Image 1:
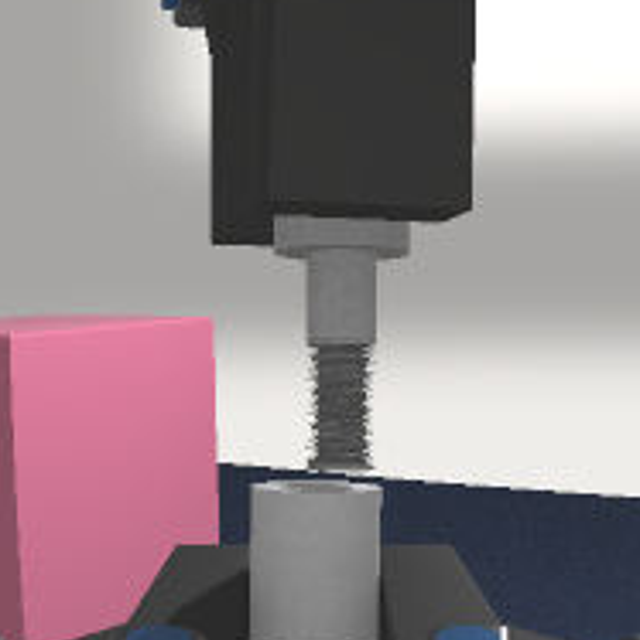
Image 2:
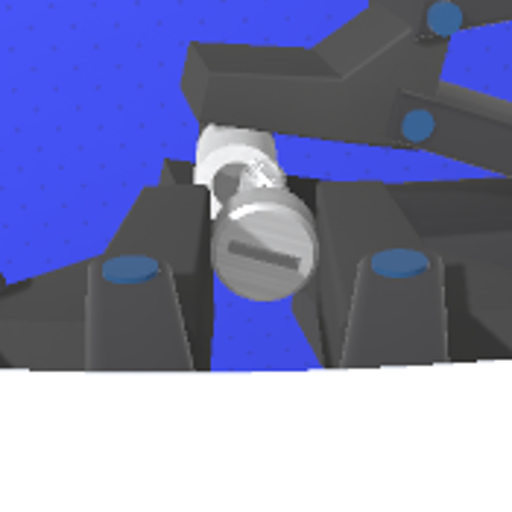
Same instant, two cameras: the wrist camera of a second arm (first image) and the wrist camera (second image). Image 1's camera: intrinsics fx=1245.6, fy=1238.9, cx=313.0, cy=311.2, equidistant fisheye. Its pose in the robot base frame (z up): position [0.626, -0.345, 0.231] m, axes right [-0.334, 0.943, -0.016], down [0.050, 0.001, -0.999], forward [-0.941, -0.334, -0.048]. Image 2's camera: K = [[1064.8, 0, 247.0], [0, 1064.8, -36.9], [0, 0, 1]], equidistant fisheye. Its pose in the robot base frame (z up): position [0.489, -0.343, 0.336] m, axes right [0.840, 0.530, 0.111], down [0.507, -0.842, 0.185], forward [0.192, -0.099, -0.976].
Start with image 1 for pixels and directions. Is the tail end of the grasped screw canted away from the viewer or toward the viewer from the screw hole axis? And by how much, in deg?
Away, 1°
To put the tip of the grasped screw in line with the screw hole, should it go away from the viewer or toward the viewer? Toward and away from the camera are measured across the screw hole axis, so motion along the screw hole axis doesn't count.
Away
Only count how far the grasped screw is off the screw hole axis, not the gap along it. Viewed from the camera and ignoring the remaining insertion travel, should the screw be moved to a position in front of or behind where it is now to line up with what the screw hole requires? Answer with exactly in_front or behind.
behind
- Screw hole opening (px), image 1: (316, 486)
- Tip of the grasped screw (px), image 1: (340, 469)
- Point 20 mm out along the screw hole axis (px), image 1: (319, 252)
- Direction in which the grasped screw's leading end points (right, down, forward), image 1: [-0.01, 1.00, -0.08]
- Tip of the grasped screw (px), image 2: (263, 180)
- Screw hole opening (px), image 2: (237, 185)
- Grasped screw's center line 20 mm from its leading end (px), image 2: (264, 241)
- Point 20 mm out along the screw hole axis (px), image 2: (238, 247)
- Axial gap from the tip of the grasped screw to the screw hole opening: 2 mm
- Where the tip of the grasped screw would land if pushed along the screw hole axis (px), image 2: (262, 175)
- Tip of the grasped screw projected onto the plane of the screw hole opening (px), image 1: (340, 489)
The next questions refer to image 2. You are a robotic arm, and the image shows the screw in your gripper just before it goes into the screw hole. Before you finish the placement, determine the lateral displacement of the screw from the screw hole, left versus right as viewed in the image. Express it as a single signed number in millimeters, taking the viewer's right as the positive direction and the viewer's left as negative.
+3 mm
